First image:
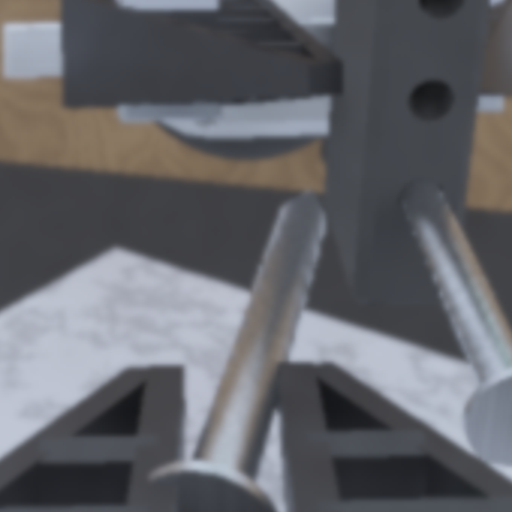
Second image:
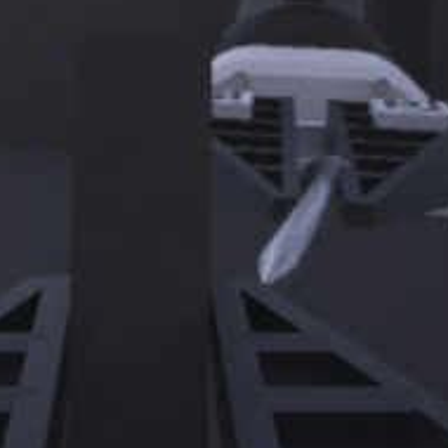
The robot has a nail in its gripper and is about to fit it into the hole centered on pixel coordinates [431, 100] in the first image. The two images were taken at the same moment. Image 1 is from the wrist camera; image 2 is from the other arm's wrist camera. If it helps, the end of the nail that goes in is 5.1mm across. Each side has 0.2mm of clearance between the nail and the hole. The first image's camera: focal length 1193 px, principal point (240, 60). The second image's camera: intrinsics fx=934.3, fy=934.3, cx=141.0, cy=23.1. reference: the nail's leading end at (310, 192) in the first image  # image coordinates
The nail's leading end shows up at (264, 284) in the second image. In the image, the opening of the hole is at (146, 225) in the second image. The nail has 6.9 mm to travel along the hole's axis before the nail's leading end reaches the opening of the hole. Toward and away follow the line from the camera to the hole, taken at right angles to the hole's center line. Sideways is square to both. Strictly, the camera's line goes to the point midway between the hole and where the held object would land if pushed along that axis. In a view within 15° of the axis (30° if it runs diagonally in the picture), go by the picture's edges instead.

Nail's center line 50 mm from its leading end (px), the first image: (232, 443)
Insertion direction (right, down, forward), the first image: [-0.10, -0.42, 0.90]
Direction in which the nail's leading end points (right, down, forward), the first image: [0.18, -0.28, 0.94]
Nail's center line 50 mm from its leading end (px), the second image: (320, 197)
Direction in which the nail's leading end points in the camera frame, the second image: [-0.33, 0.05, -0.94]
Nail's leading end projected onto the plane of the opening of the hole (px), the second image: (269, 295)
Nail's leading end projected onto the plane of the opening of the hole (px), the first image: (302, 163)
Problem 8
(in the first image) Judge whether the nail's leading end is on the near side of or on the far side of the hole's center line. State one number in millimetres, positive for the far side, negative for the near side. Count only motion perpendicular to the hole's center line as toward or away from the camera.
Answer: 1
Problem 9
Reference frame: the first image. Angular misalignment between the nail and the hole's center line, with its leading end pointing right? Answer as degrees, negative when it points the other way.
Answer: 11
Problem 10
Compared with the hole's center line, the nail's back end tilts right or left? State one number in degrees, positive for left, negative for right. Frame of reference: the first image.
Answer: 11
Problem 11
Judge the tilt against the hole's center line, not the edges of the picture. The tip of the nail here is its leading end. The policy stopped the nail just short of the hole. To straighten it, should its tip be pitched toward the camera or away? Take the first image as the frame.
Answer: Its tip should be pitched toward the camera.
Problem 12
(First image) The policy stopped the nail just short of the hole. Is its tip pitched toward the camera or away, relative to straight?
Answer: Its tip is pitched away from the camera.
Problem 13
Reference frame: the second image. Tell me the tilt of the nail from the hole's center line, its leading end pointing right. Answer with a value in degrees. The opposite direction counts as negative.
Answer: -16
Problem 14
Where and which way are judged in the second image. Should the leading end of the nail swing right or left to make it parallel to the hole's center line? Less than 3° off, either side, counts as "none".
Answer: Right
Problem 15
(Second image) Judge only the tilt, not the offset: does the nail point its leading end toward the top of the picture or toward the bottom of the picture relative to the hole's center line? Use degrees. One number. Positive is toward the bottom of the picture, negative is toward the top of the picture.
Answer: 7
